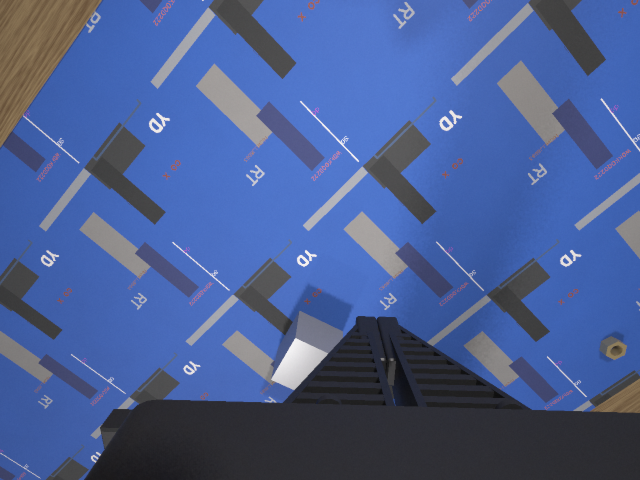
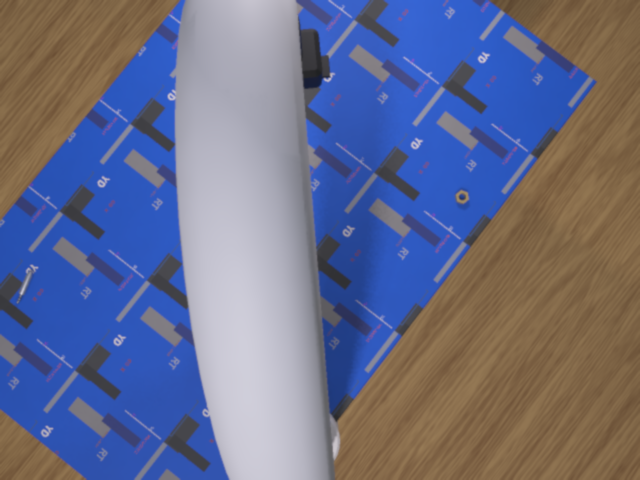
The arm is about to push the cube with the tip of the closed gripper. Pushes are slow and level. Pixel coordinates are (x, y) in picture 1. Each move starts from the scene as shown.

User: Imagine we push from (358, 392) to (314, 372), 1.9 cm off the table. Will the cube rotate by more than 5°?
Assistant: Yes.

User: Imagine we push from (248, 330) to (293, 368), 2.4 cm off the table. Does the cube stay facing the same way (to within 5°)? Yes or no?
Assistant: No

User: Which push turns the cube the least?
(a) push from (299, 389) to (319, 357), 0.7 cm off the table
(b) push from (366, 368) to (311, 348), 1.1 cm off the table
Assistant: (b)

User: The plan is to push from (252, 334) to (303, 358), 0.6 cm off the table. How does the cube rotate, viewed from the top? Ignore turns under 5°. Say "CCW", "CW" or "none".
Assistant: CCW

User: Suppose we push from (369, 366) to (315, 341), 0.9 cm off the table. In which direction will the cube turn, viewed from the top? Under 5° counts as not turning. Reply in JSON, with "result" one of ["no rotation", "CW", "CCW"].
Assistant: {"result": "CCW"}

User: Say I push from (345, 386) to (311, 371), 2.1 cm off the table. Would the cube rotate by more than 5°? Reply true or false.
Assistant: true

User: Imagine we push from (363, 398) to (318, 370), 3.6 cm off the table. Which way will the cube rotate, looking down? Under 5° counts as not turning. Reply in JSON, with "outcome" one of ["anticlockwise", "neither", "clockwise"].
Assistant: {"outcome": "neither"}

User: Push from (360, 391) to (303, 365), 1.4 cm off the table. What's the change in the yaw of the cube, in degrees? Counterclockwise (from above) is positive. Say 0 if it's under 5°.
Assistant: -51

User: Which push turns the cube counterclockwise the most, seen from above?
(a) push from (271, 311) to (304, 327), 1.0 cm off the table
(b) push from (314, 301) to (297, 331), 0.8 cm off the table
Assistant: (b)
